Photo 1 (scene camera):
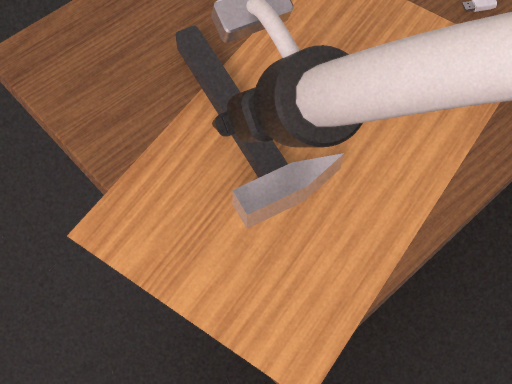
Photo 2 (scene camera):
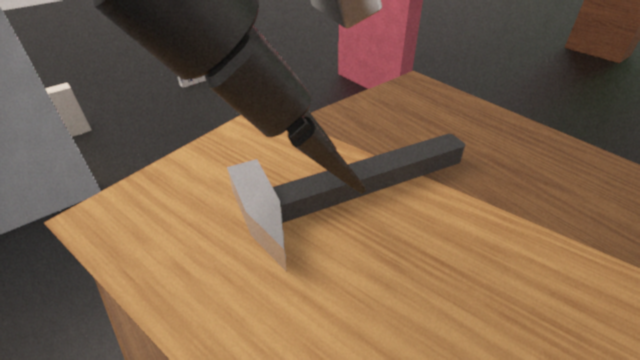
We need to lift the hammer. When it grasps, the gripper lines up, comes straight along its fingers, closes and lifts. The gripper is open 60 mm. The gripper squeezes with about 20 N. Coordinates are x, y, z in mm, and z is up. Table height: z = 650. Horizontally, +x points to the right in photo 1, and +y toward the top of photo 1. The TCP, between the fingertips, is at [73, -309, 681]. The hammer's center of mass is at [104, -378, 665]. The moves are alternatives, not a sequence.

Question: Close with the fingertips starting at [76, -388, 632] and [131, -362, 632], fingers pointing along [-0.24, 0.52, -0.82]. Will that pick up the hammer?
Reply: No

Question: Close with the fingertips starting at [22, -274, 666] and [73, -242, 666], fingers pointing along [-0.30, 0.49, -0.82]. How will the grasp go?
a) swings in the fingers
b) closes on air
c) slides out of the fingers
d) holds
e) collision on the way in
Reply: a
